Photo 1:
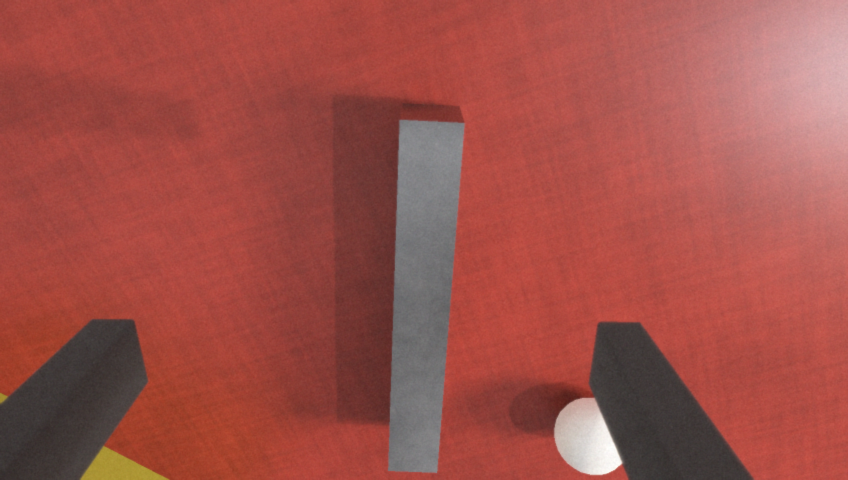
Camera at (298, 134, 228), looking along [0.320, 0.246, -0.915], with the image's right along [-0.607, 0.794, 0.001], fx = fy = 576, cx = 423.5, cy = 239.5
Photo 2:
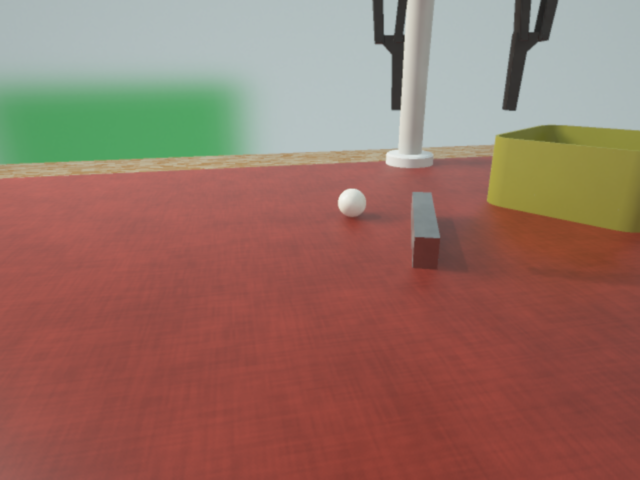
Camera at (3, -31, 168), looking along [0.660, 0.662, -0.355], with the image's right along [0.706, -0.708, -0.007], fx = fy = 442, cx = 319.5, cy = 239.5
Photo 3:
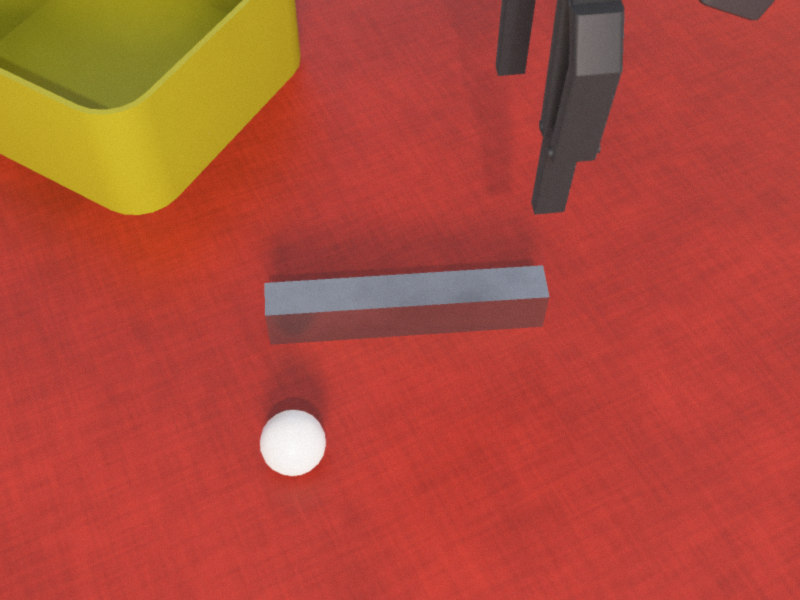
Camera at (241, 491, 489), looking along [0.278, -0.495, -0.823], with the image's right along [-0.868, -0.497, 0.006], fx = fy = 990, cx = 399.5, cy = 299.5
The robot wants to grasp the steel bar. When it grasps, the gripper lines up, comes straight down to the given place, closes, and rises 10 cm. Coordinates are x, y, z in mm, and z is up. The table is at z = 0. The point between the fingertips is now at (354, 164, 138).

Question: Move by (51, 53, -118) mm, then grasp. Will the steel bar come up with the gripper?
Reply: Yes

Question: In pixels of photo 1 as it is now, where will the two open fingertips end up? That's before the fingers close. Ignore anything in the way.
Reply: (326, 332) and (524, 334)

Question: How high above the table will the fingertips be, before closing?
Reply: 20 mm

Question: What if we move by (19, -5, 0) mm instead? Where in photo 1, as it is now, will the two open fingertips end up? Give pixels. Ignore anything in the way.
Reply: (73, 404) and (505, 406)

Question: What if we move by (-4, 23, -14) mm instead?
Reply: (277, 357) and (664, 359)

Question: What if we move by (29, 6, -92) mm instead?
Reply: (237, 263) and (476, 264)
